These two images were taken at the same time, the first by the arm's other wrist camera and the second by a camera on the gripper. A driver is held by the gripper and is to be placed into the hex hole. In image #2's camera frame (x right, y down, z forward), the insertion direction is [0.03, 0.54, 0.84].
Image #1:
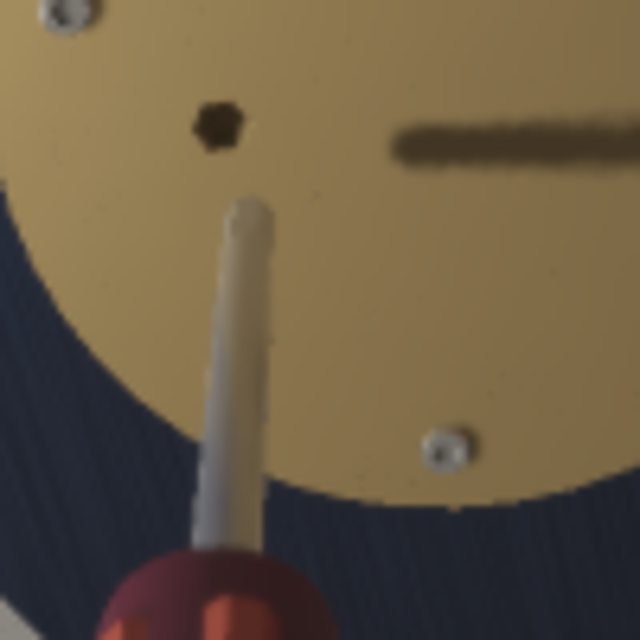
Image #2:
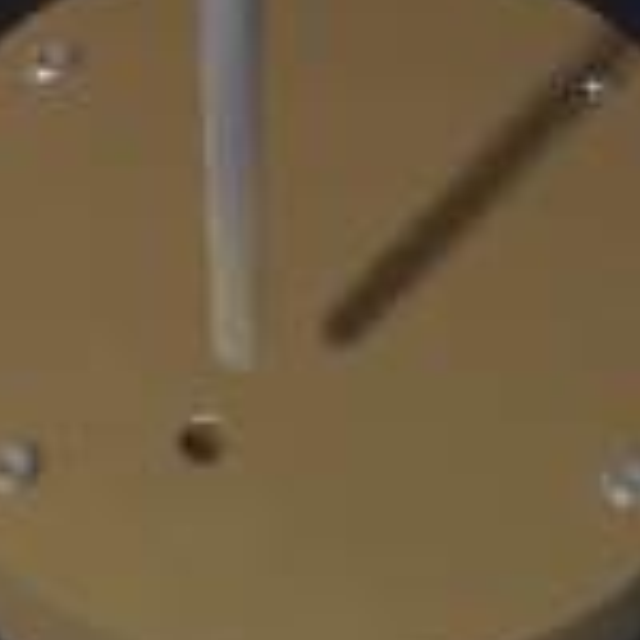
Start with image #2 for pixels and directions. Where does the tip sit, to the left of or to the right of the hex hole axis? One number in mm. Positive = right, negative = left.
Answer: 4.0
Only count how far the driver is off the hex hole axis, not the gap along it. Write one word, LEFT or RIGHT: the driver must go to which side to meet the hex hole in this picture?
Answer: LEFT
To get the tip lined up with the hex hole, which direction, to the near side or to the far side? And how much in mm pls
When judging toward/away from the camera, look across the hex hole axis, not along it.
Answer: 0.3 mm to the far side
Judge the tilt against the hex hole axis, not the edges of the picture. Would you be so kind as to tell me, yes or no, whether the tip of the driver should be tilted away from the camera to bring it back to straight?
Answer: No
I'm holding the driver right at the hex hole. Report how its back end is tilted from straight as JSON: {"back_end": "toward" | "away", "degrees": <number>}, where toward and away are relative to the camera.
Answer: {"back_end": "toward", "degrees": 4}
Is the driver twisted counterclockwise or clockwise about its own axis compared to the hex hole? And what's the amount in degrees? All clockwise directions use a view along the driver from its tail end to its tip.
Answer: Can't tell exactly from this view: probably between 7 degrees clockwise and 26 degrees counterclockwise. A closer look or another angle would help.
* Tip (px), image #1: (250, 215)
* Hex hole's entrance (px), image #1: (222, 126)
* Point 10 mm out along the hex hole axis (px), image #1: (223, 156)
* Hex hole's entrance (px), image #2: (203, 440)
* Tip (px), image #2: (239, 348)
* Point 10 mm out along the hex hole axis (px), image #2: (201, 392)
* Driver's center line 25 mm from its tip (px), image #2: (237, 216)
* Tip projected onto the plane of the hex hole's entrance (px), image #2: (240, 441)
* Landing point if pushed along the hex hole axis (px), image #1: (245, 154)
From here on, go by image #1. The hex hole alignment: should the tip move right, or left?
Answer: Left
